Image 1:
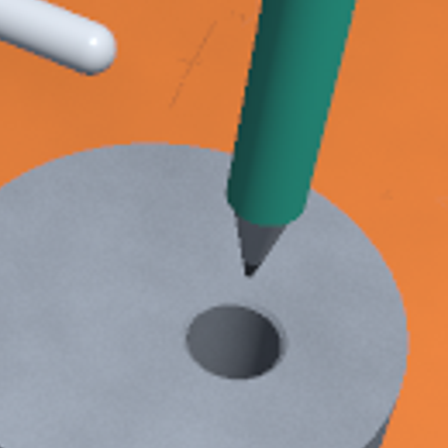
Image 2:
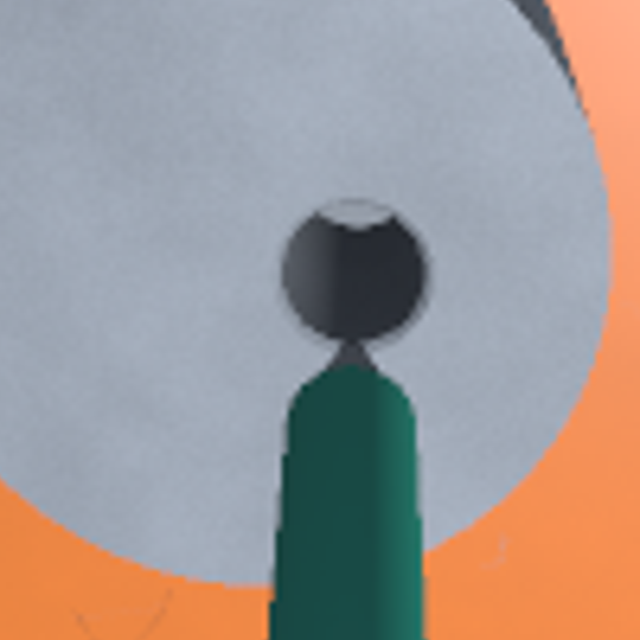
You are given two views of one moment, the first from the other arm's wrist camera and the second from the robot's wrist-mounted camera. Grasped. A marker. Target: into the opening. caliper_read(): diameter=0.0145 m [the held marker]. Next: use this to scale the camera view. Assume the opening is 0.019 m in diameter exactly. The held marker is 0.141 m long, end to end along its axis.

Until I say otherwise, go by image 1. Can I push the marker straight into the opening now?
Yes. It's lined up and straight, so guide it straight in.
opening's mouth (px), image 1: (234,338)
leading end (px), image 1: (249,275)
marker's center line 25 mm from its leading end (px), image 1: (269,181)
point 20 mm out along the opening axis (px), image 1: (248,270)
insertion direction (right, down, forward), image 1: [-0.08, 0.57, 0.82]
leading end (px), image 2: (352,341)
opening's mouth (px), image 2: (353,279)
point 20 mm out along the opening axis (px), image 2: (350,347)
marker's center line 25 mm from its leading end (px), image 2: (350,443)
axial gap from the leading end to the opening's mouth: 0.0188 m
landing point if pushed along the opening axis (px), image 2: (354,278)
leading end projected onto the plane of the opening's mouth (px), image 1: (235,338)
